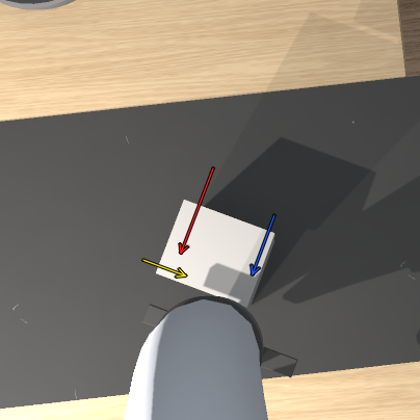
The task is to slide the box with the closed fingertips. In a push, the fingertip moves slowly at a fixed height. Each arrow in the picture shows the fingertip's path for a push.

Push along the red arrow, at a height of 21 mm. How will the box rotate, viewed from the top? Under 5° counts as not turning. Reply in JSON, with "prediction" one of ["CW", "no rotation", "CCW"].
{"prediction": "CCW"}
